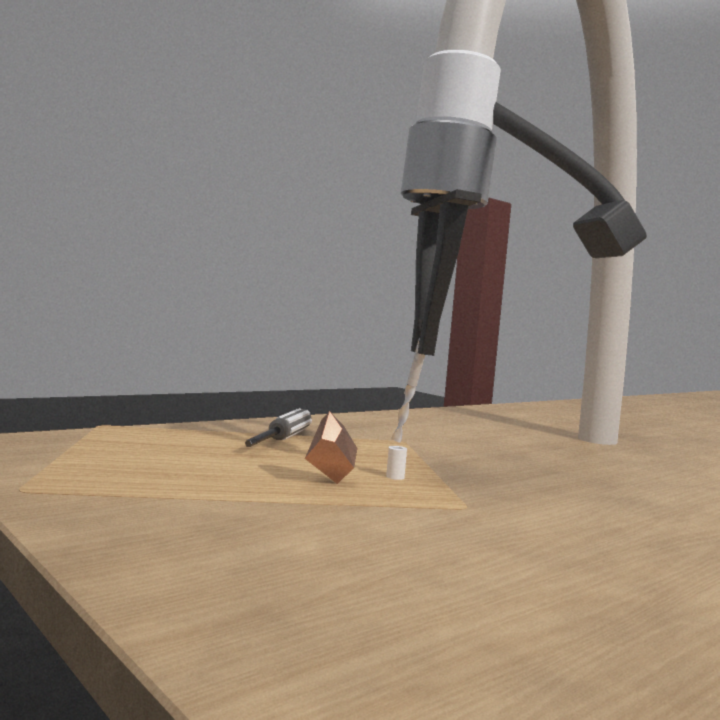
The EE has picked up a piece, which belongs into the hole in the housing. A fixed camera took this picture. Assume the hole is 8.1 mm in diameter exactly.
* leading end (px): (396, 440)
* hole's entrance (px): (397, 447)
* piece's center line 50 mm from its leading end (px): (413, 378)
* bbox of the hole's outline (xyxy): [392, 446, 403, 449]
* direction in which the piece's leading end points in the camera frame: [-0.25, 0.94, 0.22]
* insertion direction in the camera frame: [-0.08, 0.99, 0.08]
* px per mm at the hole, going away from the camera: 0.3
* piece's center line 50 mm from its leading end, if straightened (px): (401, 375)
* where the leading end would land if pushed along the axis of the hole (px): (395, 447)

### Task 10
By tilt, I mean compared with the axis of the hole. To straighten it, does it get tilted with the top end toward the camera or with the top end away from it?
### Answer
Top away

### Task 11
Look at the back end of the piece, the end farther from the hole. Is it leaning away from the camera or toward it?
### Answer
Toward it

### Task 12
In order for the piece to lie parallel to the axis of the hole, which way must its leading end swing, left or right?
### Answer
right

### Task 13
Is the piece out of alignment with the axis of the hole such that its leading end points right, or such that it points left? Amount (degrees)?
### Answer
left, 10°

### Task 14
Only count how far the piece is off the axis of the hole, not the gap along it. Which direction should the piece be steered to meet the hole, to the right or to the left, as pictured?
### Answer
It should be steered to the right.

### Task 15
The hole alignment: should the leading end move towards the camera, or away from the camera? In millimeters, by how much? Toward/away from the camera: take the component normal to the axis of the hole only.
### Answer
Unclear from this view: somewhere between 6 mm towards and 10 mm away. I'd look again from closer, or from another side.
